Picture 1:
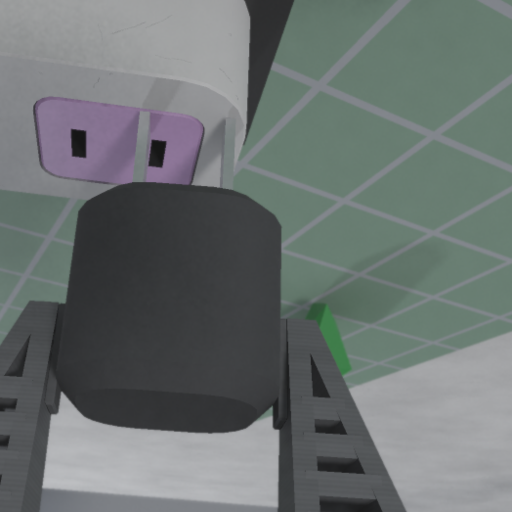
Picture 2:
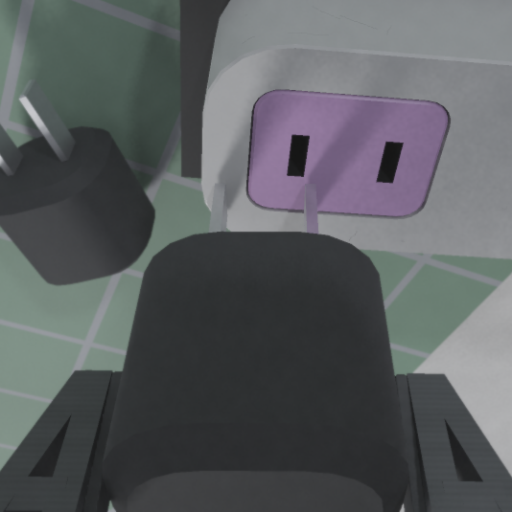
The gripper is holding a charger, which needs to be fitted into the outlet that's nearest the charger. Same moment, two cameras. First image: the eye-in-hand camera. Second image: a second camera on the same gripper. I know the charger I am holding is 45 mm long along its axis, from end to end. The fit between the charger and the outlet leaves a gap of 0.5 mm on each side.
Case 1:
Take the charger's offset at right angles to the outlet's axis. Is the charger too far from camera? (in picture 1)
No
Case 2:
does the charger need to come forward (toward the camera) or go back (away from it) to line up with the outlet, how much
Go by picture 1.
back, 8 mm
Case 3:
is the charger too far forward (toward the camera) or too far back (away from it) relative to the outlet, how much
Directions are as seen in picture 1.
too far forward, 8 mm
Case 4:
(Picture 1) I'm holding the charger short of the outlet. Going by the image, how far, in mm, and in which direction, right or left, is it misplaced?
10 mm, right
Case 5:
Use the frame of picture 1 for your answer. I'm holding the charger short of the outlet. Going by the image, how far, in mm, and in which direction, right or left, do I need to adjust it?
10 mm, left
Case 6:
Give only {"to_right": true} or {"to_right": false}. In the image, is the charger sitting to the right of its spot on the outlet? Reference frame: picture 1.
{"to_right": true}
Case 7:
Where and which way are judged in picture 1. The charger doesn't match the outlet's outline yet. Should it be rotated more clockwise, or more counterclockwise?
It should be rotated more clockwise.
